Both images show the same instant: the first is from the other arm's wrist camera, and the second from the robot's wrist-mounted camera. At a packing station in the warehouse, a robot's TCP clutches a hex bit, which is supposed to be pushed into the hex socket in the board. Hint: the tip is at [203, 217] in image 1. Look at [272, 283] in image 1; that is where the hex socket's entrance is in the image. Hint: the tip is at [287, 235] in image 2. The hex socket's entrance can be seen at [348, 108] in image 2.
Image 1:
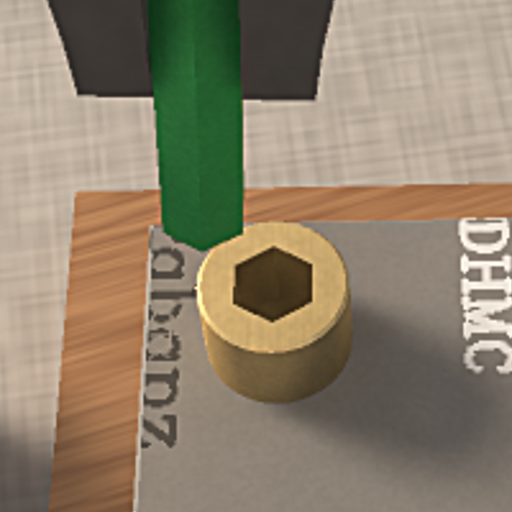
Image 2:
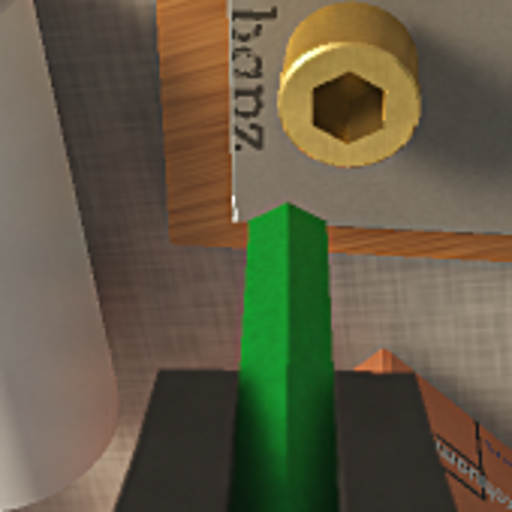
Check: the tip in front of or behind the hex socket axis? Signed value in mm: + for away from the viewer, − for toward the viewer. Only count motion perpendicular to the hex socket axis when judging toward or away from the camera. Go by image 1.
-3.3
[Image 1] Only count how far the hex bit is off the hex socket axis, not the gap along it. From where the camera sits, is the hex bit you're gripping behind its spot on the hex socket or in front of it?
In front
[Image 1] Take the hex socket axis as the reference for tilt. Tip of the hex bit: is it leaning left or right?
Left.
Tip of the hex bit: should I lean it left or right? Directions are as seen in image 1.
Right.
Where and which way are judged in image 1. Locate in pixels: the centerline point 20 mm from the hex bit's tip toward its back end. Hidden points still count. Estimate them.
[199, 90]
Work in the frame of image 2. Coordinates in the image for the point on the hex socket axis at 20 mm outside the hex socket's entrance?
[342, 208]
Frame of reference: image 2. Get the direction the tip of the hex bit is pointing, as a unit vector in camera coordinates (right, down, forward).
[0.01, -0.48, 0.87]
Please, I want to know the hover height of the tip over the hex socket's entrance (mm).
19.1
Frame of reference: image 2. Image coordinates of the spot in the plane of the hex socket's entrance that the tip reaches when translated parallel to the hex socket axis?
[300, 138]
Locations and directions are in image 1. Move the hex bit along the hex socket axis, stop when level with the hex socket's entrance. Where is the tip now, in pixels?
[220, 318]
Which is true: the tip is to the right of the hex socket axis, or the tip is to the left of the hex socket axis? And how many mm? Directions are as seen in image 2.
5.0 mm left
